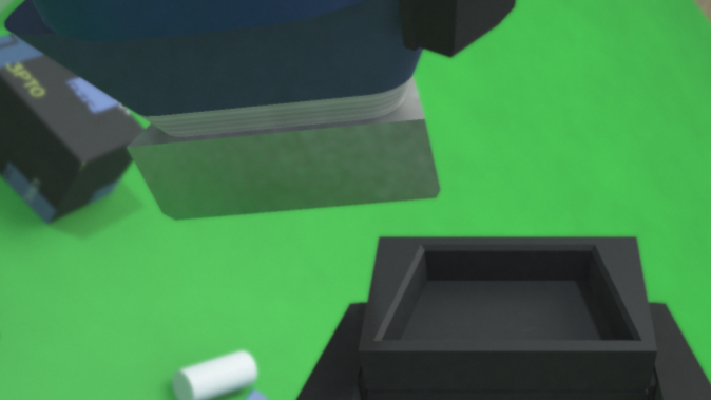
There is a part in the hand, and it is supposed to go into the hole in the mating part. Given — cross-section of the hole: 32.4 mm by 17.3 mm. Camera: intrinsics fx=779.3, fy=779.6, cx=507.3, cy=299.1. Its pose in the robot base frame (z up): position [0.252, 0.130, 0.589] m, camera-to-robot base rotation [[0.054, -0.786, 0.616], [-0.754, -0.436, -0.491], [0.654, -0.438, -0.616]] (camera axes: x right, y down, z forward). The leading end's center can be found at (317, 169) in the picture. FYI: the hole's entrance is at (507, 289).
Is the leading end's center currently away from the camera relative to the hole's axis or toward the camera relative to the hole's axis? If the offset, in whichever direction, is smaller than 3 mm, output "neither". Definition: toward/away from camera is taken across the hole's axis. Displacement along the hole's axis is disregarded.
neither
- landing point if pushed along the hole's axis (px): (346, 306)
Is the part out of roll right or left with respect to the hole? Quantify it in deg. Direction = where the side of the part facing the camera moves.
1.2 deg left
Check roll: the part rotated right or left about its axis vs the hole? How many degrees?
1.2 deg left
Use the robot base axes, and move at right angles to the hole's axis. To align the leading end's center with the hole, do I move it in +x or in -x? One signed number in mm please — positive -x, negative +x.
-4.3
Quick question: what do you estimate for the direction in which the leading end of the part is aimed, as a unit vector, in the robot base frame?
[-0.12, -0.74, -0.66]
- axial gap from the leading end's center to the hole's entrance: 22.0 mm
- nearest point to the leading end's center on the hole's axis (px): (507, 152)
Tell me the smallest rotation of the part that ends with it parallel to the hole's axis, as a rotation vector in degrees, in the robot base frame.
[7, -1, 0]
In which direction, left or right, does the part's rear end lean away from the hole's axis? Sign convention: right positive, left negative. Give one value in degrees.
-6.7
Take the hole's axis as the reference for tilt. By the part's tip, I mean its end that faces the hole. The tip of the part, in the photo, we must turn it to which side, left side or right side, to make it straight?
left
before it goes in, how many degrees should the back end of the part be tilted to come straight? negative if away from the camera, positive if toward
+1.6°
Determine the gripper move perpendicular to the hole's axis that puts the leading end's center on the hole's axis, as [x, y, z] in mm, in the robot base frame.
[4.3, -16.2, 13.6]
